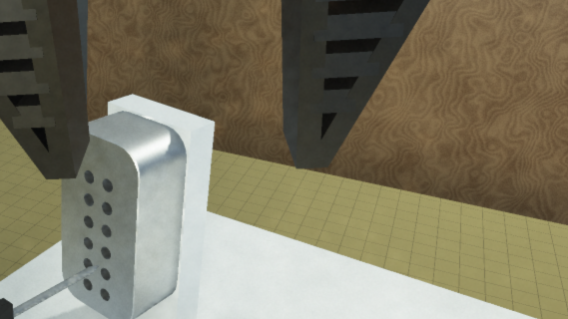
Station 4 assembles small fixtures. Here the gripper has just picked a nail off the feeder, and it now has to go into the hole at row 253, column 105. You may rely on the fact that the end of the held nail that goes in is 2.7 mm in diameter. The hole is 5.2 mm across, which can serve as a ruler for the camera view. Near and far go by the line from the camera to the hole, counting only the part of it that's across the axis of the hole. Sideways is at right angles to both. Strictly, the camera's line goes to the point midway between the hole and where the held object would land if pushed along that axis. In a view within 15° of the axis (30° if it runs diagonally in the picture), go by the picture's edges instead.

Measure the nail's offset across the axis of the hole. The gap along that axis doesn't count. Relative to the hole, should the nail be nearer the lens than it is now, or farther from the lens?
Farther
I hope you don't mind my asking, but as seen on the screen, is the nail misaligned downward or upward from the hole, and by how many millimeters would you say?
Downward, 2.8 mm
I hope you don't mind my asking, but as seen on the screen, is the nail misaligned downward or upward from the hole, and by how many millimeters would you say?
Downward, 2.8 mm
